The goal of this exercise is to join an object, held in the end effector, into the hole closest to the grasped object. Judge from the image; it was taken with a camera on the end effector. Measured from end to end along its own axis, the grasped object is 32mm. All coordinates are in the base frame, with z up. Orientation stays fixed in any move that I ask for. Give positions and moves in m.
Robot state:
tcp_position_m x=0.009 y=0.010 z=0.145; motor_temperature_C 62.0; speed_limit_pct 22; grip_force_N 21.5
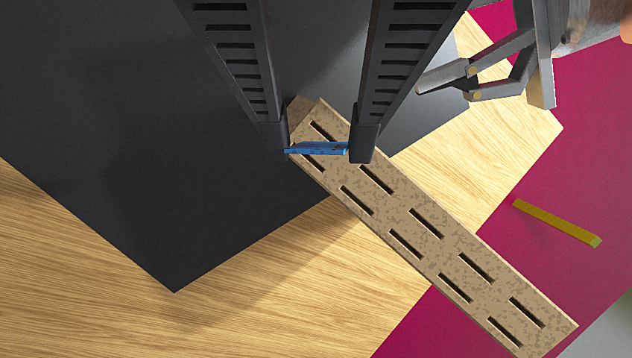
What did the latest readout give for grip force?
21.5 N
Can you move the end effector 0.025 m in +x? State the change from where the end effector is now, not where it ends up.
x=0.025 y=0.000 z=0.000
